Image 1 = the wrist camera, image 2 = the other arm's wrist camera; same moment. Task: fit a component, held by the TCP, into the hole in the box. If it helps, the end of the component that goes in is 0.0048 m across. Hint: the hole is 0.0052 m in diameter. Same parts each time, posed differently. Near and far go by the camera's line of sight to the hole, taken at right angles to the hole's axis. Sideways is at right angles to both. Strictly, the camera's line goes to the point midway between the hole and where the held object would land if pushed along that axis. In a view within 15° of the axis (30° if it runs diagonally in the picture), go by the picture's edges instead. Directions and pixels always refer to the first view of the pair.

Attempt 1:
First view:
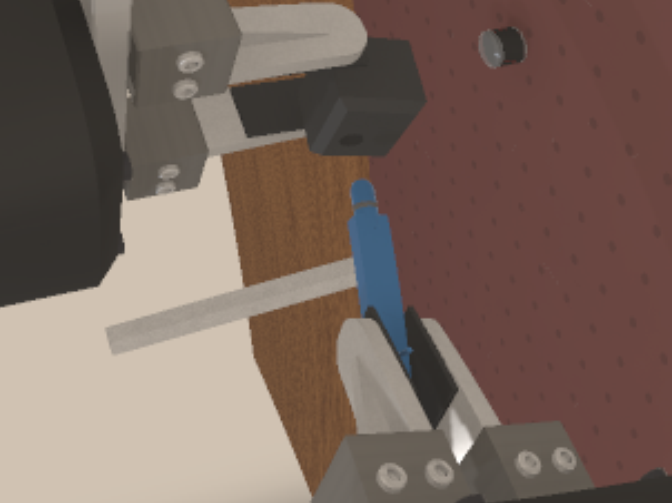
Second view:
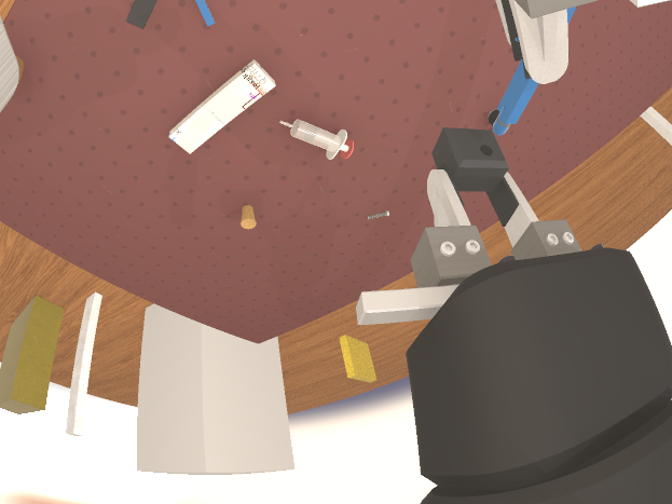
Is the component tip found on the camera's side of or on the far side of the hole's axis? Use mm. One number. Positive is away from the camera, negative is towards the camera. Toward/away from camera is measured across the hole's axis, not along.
0.0
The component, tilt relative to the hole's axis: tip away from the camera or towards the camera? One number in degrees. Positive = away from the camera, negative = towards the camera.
0
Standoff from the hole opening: 9.3 mm

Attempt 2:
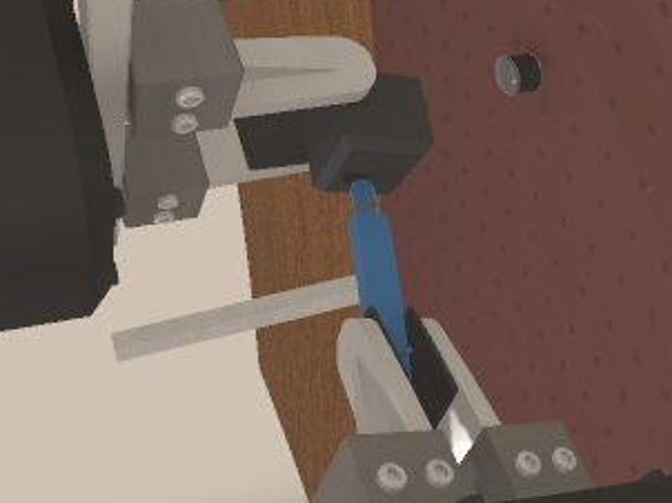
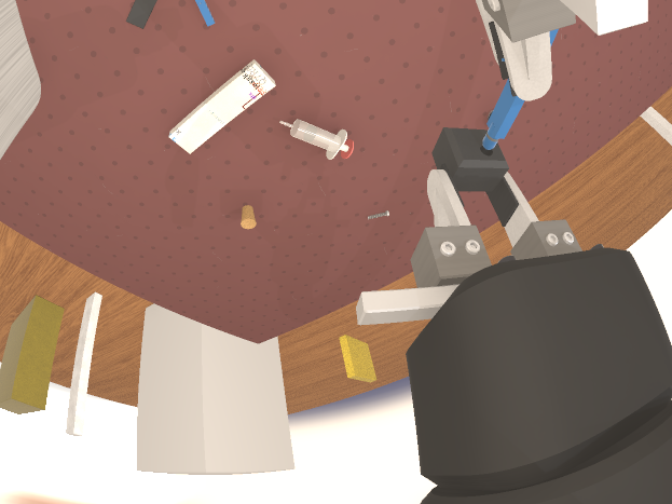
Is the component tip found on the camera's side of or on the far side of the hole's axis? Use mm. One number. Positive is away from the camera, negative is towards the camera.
+0.7
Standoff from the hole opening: 0.8 mm

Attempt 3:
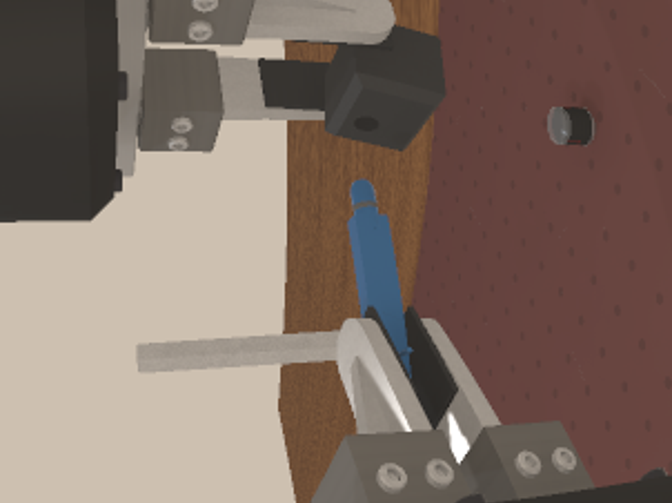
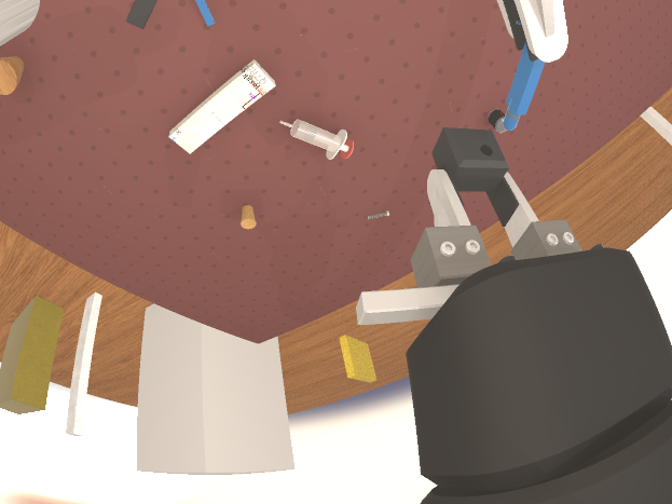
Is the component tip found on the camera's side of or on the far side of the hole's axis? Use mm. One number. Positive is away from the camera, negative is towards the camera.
+2.9
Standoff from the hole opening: 11.8 mm
